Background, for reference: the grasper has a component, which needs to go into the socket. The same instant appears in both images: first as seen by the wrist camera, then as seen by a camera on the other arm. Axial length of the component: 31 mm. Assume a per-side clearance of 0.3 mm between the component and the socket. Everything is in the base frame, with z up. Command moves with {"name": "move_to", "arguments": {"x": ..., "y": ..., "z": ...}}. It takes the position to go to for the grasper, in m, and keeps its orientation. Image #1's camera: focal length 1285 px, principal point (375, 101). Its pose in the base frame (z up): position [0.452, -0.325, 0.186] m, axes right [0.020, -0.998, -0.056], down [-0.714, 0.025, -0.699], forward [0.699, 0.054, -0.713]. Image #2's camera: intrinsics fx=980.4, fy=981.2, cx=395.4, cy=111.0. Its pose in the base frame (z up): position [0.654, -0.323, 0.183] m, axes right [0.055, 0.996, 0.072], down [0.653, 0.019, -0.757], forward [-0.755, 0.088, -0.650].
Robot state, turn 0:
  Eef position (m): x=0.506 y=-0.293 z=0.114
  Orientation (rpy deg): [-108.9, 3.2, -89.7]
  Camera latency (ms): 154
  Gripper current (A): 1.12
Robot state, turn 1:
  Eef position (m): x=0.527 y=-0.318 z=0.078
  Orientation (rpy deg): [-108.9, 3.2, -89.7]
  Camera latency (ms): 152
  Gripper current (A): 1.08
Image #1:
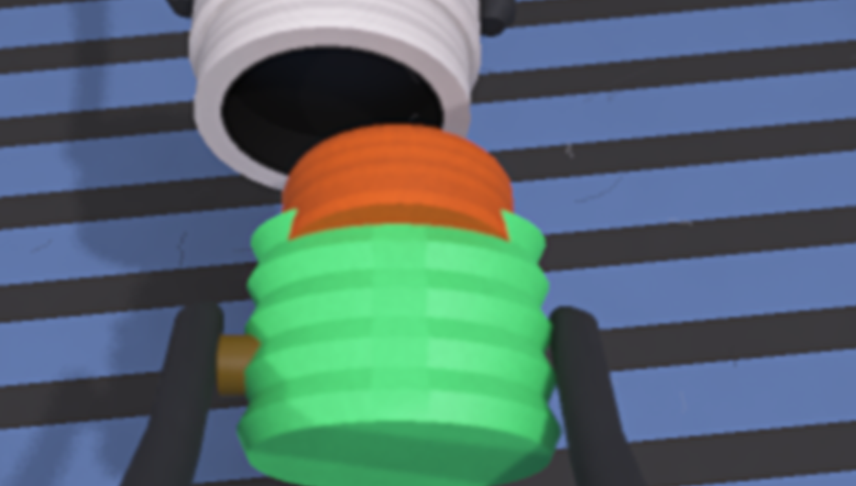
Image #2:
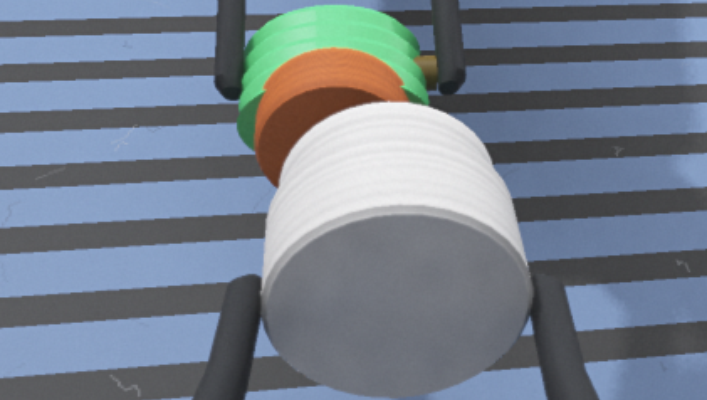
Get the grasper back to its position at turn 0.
{"name": "move_to", "arguments": {"x": 0.506, "y": -0.293, "z": 0.114}}
